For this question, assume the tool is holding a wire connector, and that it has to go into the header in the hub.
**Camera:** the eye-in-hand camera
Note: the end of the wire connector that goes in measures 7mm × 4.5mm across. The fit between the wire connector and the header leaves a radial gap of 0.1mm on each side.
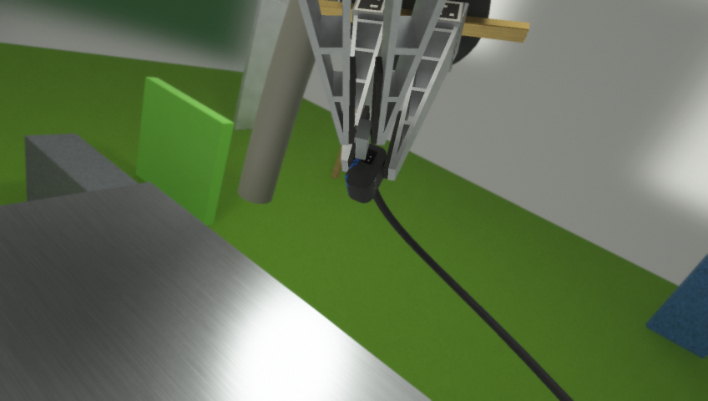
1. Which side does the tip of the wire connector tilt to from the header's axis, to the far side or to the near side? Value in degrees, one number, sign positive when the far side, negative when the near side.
6.6
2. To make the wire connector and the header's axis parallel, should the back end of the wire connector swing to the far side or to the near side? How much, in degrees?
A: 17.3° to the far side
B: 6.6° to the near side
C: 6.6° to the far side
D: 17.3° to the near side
C
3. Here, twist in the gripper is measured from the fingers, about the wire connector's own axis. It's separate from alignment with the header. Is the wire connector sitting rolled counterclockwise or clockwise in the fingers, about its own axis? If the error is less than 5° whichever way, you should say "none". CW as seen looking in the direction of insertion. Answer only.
clockwise
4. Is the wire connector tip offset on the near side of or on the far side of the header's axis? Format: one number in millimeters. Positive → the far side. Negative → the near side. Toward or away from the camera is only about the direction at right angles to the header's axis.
2.0
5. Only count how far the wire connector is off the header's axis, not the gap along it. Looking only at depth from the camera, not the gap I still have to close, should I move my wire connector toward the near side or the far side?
Toward the near side.
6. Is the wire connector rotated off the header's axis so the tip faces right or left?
left
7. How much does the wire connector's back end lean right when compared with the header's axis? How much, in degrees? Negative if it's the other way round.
5.3
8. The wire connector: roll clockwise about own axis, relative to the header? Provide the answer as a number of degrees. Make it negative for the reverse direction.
-13.3
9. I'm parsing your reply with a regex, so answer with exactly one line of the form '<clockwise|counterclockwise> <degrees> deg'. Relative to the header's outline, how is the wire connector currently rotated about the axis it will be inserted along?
counterclockwise 13.3 deg
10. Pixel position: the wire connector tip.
(361, 152)
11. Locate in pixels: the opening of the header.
(369, 156)
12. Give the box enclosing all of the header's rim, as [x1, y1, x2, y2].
[360, 148, 378, 165]
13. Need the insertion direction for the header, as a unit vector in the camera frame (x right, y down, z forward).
[0.07, 0.44, 0.90]
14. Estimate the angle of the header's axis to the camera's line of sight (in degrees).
32.7°
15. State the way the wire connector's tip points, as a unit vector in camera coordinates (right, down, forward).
[-0.03, 0.34, 0.94]
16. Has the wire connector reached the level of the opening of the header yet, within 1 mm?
yes
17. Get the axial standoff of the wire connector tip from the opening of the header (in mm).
0.9 mm
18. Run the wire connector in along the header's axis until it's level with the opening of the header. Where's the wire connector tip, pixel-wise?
(361, 153)
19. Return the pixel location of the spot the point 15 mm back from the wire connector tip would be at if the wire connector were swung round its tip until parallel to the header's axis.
(359, 130)
